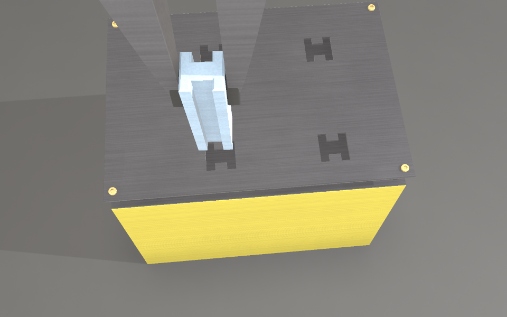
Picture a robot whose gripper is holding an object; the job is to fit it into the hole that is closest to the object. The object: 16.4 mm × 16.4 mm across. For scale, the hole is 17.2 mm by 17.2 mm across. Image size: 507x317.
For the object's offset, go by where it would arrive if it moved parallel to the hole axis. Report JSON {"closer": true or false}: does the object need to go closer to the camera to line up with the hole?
{"closer": false}
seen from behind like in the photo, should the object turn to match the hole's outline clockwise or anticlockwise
anticlockwise
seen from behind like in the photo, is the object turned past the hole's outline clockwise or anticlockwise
clockwise
